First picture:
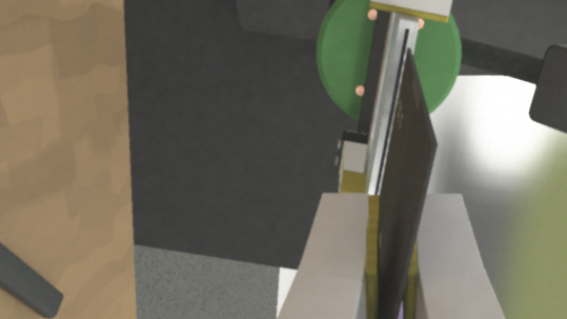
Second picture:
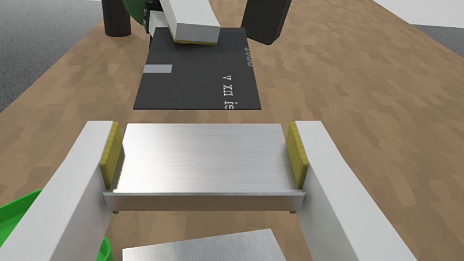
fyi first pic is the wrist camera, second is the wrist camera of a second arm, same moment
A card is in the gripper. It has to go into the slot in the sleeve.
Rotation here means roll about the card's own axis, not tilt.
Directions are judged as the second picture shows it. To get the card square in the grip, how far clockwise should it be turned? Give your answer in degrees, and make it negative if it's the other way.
+10
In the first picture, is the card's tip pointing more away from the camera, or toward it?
away
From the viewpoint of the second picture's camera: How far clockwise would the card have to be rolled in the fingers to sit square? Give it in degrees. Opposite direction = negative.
+10
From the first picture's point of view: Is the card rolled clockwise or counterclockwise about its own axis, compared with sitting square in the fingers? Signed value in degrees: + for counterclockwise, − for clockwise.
-10
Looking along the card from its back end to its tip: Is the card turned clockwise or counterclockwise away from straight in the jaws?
clockwise
